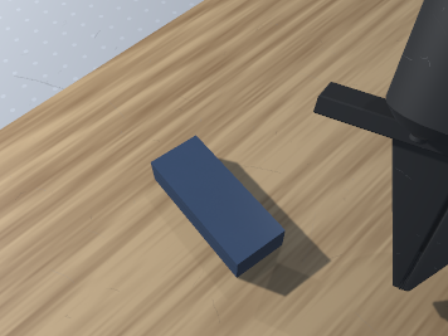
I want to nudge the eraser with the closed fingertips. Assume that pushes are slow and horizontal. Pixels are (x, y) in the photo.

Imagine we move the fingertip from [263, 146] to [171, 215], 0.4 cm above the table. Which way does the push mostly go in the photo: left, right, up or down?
left

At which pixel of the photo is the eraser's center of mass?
[215, 202]

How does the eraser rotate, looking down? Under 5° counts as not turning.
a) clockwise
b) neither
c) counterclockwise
c
